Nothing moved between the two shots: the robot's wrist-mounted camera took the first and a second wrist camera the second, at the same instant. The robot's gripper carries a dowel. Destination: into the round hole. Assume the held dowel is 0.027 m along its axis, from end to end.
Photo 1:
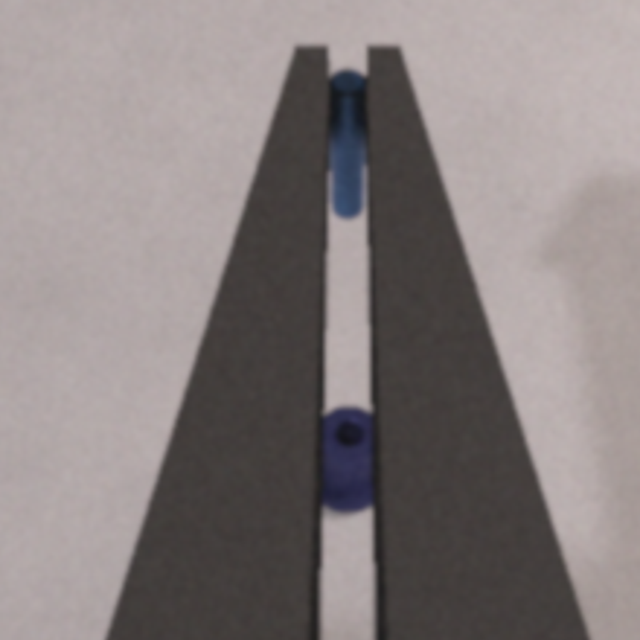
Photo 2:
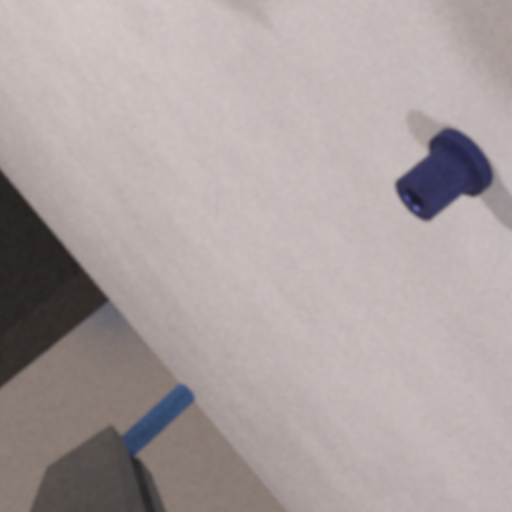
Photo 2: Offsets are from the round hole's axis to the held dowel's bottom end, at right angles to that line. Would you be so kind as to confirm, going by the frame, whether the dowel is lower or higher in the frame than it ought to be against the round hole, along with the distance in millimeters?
Lower, 1.2 mm
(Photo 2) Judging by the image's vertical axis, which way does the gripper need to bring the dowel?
Up
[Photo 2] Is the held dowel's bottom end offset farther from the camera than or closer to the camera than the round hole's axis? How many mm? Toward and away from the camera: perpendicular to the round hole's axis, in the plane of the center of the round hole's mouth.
1.4 mm closer
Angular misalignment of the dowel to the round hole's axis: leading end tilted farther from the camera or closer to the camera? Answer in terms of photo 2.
farther
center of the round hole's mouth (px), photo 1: (348, 432)
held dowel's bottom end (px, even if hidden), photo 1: (347, 207)
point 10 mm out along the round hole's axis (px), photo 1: (349, 395)
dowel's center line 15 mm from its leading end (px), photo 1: (347, 140)
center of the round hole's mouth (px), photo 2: (413, 200)
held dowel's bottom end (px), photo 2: (188, 390)
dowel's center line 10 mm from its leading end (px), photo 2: (149, 426)
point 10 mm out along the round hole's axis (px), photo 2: (372, 233)
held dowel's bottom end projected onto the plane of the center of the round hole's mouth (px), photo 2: (420, 203)
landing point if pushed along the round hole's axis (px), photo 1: (344, 442)
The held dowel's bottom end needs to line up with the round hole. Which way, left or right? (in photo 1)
right
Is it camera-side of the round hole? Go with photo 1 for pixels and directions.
Yes.
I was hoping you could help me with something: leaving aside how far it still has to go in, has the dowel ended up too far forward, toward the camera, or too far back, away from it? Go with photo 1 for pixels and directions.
forward
